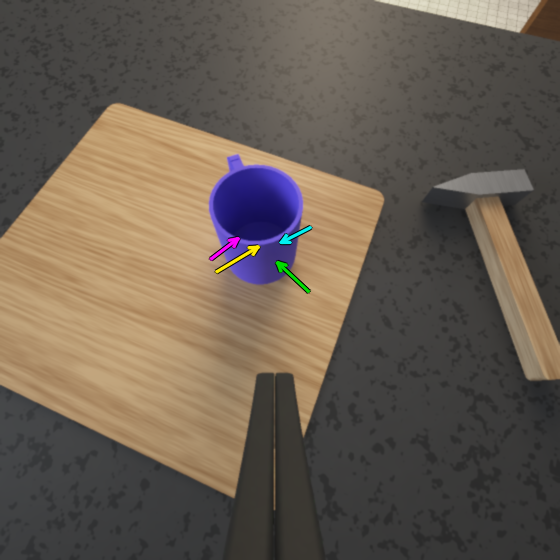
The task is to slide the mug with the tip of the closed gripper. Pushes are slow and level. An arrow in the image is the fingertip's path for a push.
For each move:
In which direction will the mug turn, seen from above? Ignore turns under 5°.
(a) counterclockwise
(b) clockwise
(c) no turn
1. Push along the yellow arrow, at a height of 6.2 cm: a
